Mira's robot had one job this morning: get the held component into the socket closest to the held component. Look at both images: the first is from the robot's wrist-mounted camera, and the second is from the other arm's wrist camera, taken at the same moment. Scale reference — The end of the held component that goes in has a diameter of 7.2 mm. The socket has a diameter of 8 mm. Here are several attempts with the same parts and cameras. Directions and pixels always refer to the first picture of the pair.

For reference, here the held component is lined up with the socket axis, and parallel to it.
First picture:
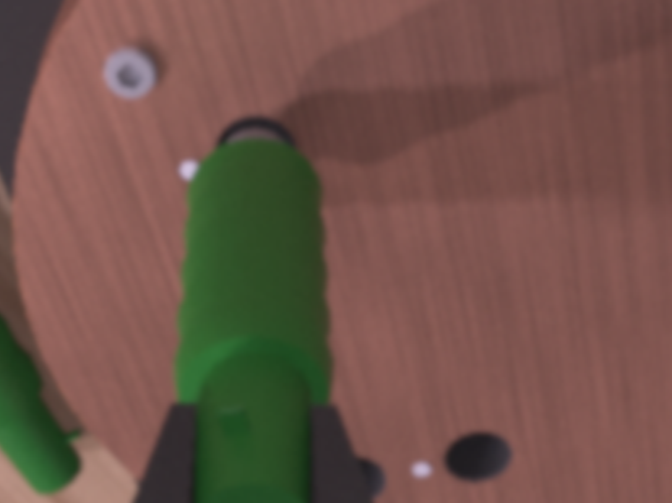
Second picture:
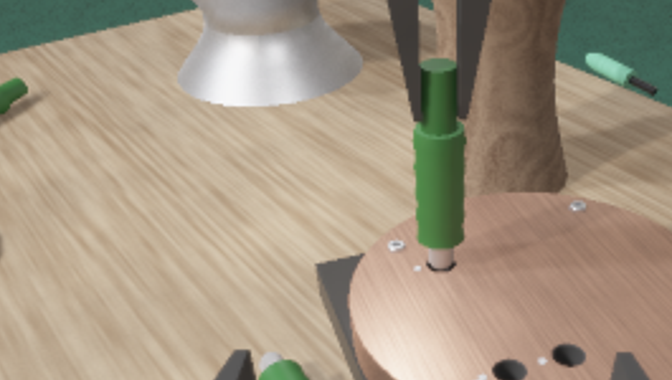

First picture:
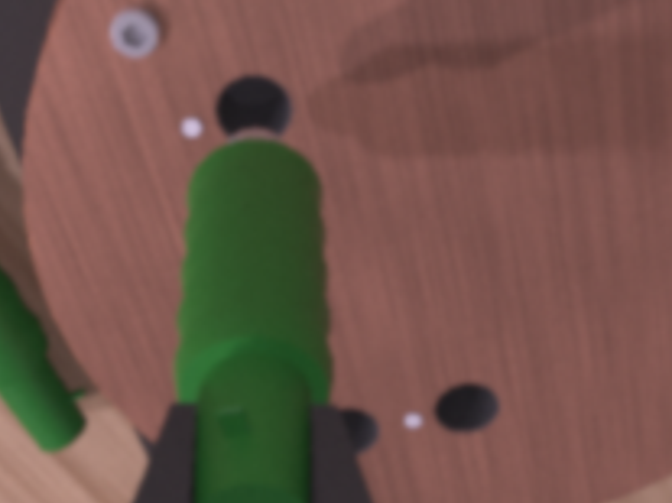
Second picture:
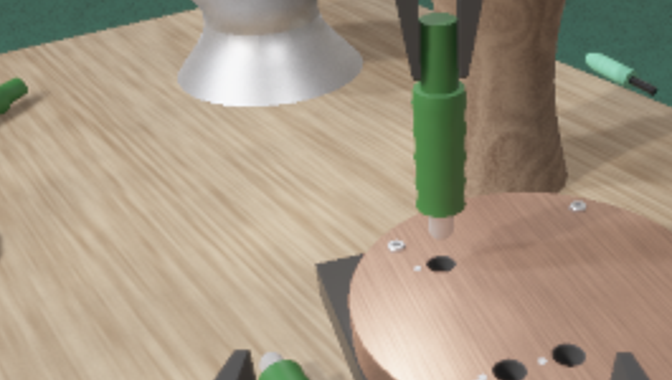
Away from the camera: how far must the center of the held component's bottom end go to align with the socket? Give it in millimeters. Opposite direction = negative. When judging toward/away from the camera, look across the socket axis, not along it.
0.2

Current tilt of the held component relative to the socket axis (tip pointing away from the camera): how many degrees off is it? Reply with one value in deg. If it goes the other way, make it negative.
0
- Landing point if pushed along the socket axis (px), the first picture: x=255, y=109

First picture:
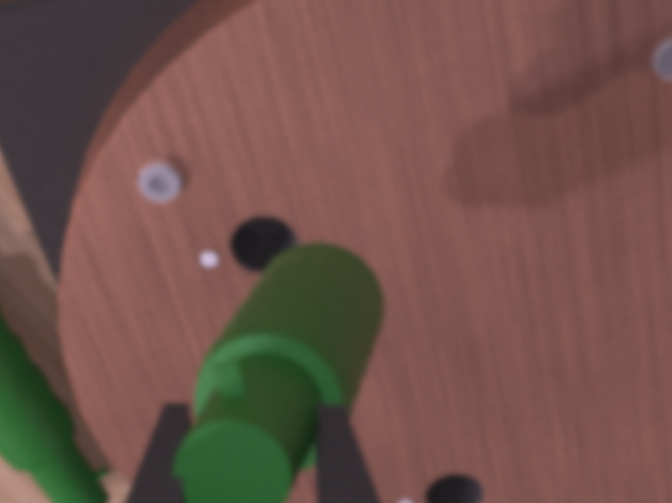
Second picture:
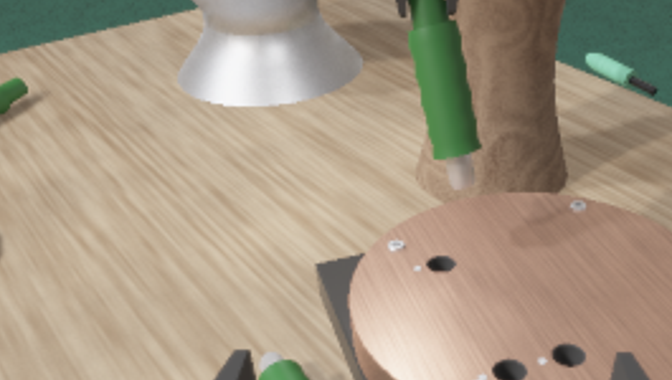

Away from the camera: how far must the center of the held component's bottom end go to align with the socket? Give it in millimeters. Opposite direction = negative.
7.1

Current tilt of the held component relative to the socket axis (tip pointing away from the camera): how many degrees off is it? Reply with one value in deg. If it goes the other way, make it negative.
19
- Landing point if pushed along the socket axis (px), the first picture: x=324, y=192

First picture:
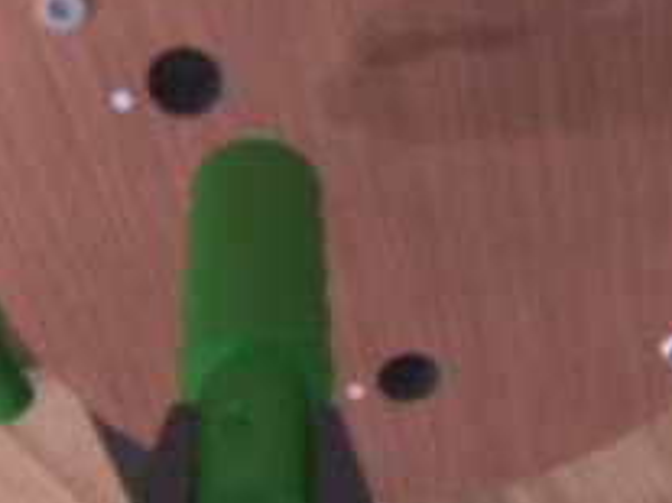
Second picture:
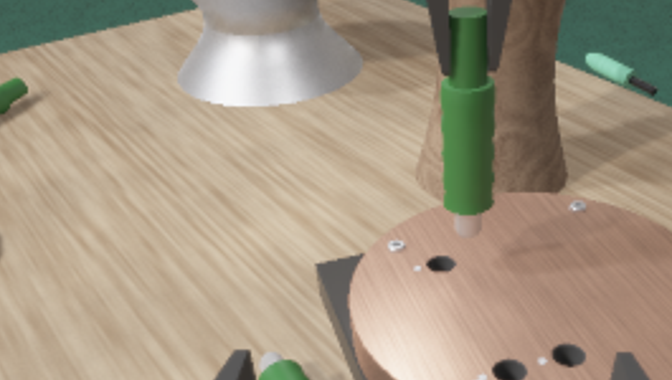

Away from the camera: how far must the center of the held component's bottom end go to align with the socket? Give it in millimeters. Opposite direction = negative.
-2.0

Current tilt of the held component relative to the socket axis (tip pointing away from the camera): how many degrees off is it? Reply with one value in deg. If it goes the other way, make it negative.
2
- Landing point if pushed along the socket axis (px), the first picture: x=254, y=100
